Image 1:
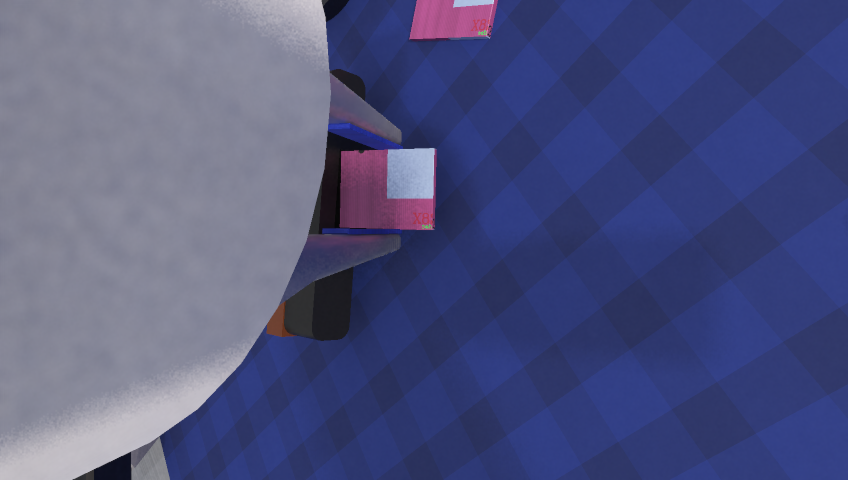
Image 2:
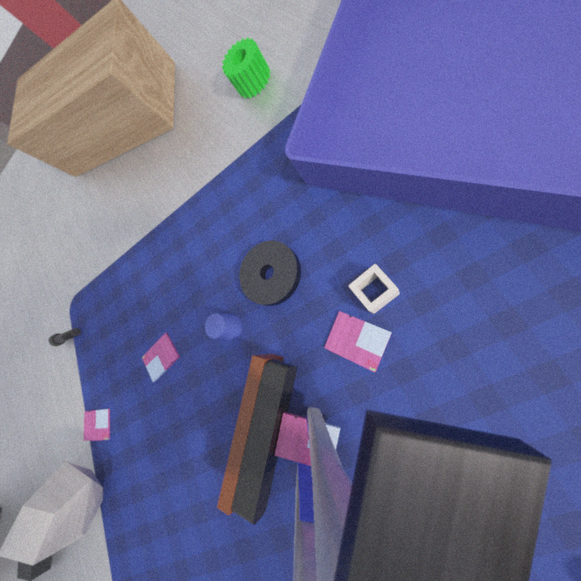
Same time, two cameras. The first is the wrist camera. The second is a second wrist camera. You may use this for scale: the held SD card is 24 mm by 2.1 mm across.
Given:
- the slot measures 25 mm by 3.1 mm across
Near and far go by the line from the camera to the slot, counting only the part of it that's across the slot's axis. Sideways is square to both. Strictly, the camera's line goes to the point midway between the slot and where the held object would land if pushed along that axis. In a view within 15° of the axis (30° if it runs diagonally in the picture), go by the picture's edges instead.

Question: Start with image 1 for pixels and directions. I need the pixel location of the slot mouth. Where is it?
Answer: (340, 189)

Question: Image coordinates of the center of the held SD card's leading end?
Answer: (341, 189)

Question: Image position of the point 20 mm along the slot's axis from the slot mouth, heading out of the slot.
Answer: (384, 186)

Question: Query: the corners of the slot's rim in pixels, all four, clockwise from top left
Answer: (339, 149), (347, 151), (341, 228), (334, 228)

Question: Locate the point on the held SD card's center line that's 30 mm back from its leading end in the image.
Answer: (428, 189)

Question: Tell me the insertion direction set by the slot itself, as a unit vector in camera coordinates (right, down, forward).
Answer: [-0.75, -0.02, 0.66]

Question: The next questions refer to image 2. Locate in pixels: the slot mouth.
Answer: (278, 432)

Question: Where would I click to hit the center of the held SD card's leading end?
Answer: (279, 433)

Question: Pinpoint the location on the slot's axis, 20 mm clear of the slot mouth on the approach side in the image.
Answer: (310, 447)

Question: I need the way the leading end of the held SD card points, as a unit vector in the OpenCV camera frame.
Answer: [-0.97, -0.20, 0.14]

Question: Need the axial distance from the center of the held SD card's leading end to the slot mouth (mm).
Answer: 0.6 mm

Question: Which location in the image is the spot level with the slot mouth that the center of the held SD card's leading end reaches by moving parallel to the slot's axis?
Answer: (278, 432)

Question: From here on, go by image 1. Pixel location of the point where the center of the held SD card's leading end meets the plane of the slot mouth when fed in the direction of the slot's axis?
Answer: (340, 189)

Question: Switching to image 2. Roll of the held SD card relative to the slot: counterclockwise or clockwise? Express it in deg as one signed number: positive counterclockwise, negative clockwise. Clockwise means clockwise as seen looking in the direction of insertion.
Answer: 5

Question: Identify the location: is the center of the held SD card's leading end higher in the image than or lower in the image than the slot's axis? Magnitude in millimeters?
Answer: Lower, 0.1 mm

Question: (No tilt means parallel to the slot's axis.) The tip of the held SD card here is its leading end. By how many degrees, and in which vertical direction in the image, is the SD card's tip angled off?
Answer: 8° down

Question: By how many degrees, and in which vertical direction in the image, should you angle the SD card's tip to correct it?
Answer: 8° up

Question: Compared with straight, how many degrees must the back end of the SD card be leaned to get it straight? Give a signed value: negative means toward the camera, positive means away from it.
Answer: -16°

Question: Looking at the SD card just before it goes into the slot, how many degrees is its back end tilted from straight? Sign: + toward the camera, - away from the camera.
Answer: -16°

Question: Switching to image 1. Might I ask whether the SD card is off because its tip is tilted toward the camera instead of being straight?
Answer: Yes
